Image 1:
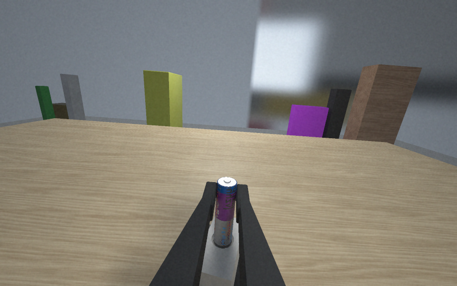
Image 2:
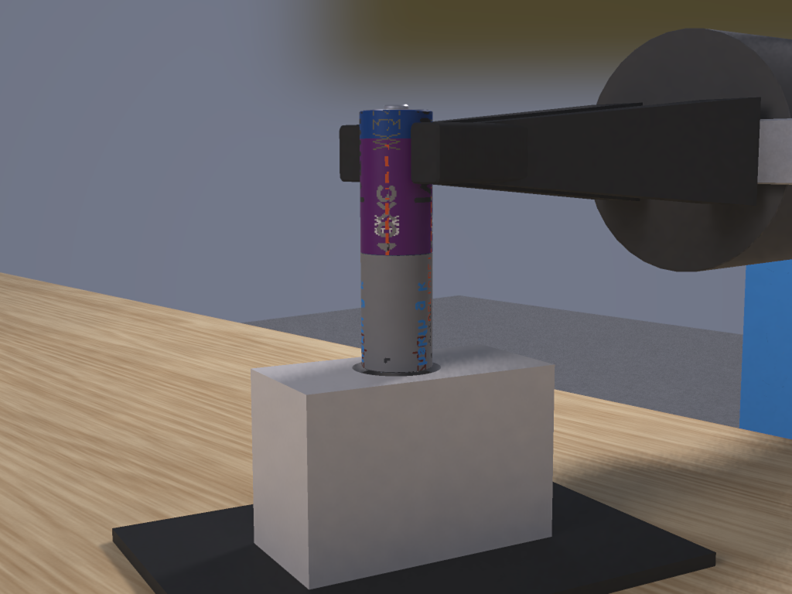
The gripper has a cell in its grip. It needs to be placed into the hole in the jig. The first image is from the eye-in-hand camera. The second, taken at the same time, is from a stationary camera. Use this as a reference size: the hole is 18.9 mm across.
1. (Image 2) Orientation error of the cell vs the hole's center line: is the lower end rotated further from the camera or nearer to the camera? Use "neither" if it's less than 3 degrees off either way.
neither
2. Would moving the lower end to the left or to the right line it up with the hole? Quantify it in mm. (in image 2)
0 mm
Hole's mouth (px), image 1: (222, 238)
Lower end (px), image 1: (222, 238)
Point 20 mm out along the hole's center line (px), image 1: (224, 222)
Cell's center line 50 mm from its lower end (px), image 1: (226, 195)
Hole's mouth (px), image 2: (396, 367)
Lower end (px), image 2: (397, 366)
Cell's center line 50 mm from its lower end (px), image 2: (396, 171)
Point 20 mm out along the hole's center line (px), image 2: (396, 290)
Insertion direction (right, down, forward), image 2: [0.00, 0.99, 0.13]
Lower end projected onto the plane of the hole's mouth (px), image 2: (397, 367)
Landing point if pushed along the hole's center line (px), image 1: (222, 238)
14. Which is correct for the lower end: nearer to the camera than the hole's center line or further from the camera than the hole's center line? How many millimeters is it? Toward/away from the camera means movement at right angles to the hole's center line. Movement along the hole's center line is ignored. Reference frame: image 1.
0 mm
